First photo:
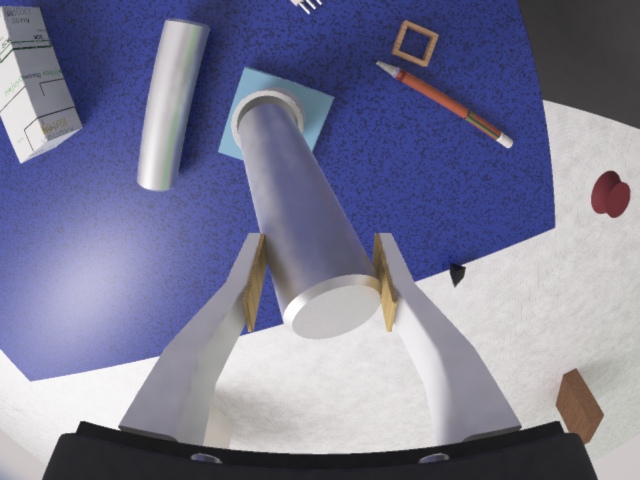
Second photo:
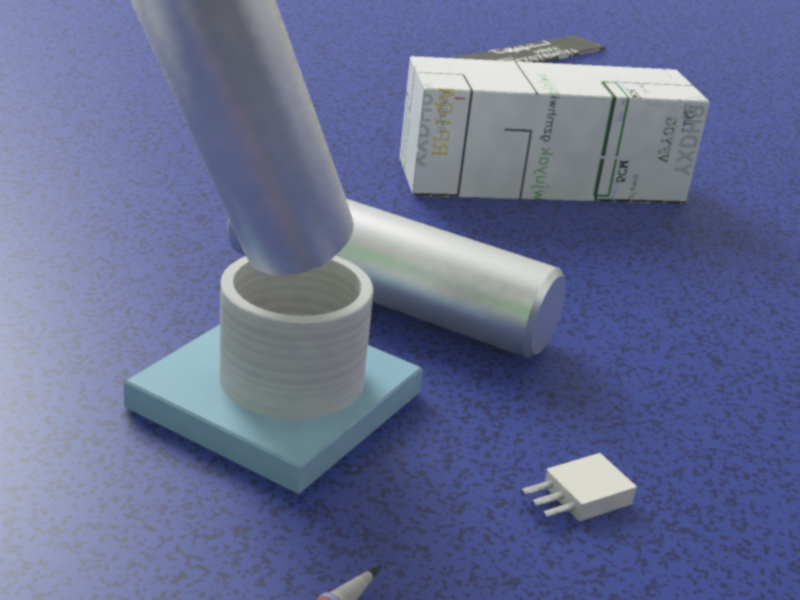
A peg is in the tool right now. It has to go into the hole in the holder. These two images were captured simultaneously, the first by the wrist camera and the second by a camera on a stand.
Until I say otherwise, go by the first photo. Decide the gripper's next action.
Swing the peg's back end 16.6° left and 16.5° up in the image, pivoting on its tip. Then guide it straight in.
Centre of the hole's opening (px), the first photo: [266, 126]
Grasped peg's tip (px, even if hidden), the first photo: [266, 128]
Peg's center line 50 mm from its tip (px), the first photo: [285, 179]
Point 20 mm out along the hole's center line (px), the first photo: [261, 132]
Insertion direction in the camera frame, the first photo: [0.00, -0.48, 0.88]
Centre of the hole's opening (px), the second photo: [297, 282]
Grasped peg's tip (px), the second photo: [301, 241]
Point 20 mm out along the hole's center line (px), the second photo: [301, 219]
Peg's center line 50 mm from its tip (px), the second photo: [240, 90]
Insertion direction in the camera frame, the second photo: [-0.10, 0.87, 0.49]
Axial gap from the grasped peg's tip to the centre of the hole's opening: 14.1 mm
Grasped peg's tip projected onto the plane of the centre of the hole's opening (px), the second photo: [298, 286]
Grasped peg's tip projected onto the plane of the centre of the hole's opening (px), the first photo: [269, 124]
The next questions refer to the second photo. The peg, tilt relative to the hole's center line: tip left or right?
Right
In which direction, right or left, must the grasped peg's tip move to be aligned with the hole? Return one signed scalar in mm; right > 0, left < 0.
-0.4
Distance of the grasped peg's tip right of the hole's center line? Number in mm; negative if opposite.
0.4
